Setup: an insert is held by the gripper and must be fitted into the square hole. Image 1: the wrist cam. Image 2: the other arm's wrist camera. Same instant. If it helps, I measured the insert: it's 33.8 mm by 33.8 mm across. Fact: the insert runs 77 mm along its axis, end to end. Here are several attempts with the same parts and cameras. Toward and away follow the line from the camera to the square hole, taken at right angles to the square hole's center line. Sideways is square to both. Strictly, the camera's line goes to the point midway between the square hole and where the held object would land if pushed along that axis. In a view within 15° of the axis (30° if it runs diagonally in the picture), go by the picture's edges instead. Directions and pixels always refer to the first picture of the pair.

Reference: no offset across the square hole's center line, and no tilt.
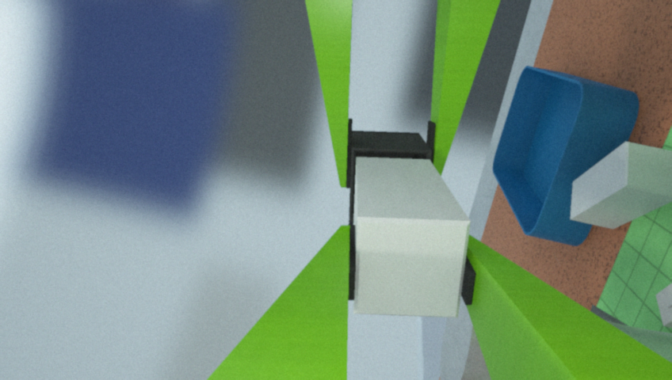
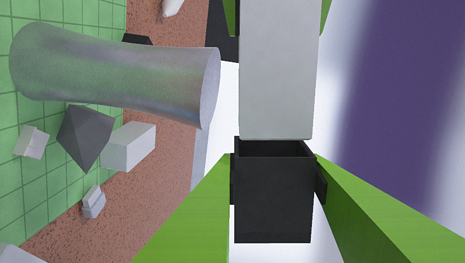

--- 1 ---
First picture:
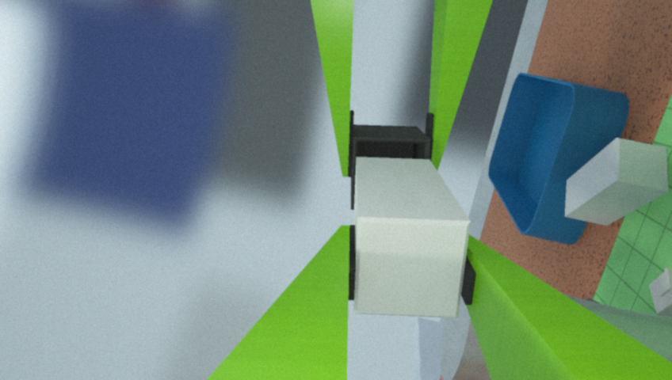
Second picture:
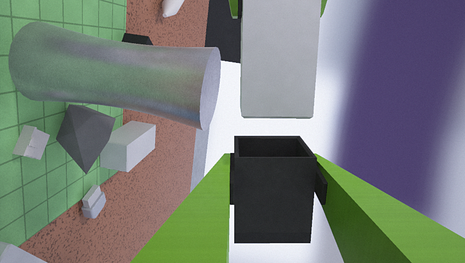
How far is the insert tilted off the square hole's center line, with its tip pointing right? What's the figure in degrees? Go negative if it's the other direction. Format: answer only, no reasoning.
1
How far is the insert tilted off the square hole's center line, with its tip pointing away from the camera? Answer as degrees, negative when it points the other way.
-2
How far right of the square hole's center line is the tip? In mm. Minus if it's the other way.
-2
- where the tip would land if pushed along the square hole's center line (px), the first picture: (387, 182)
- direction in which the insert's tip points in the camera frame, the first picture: [0.03, -0.31, 0.95]

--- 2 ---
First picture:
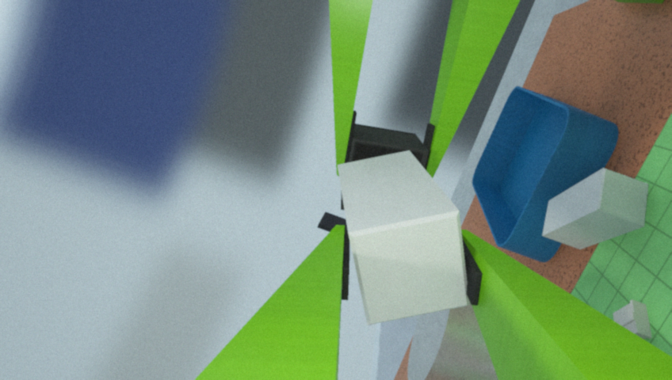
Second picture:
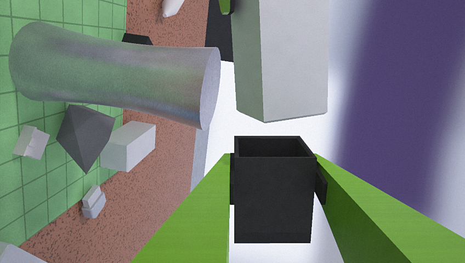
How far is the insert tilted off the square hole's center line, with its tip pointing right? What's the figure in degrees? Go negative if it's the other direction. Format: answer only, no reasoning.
-3
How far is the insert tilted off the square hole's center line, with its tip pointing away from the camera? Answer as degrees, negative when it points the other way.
-2
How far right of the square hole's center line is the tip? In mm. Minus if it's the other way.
-3
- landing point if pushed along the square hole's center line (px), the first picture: (376, 180)
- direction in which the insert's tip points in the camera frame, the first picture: [-0.05, -0.32, 0.95]

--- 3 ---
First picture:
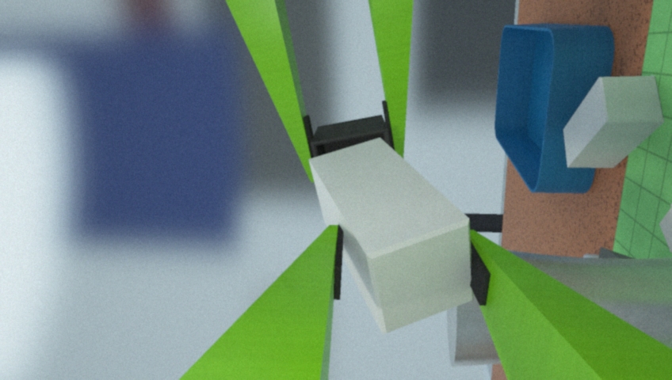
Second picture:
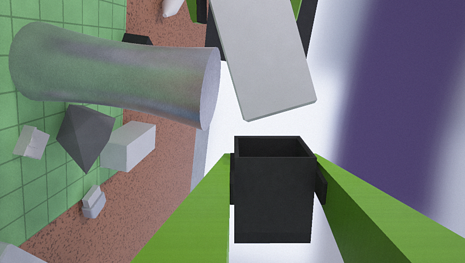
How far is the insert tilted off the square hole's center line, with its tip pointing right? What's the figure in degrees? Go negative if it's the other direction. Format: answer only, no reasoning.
-18
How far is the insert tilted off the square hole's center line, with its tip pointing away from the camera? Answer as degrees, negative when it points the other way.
-9
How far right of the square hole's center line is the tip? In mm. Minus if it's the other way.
-2
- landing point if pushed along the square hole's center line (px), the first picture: (350, 169)
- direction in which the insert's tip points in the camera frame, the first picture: [-0.29, -0.43, 0.86]

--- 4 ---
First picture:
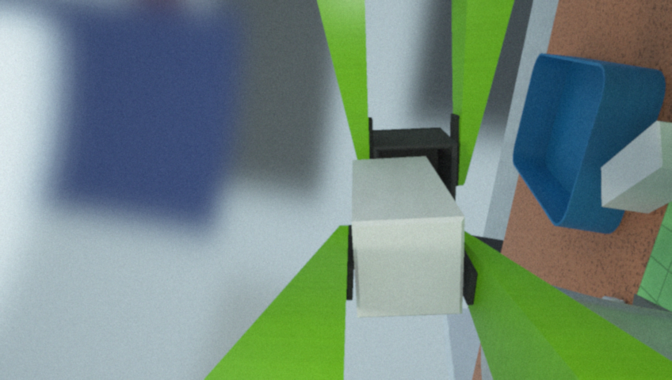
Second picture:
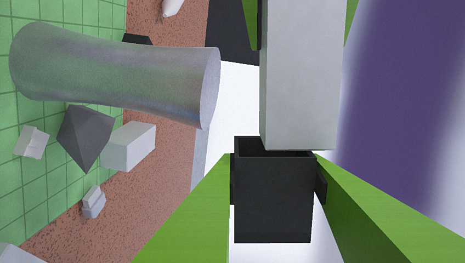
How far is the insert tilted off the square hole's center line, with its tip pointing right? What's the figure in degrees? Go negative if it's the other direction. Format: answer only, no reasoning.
0
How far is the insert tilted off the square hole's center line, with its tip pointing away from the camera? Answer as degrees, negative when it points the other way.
-1
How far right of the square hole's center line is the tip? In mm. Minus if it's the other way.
-13
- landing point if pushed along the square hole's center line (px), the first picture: (389, 191)
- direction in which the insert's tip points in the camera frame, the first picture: [0.03, -0.31, 0.95]

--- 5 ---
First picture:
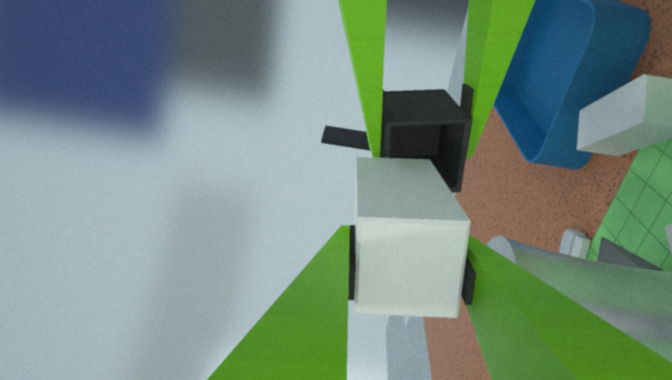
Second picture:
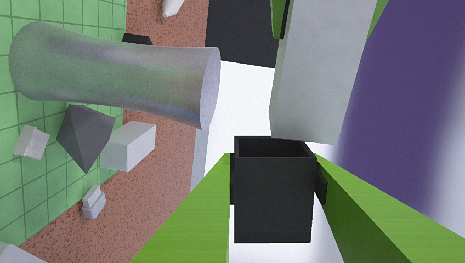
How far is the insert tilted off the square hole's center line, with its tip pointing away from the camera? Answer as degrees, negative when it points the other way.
13
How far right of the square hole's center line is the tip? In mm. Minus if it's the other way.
-21
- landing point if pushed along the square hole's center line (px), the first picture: (388, 185)
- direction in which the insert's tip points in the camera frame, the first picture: [0.03, -0.31, 0.95]
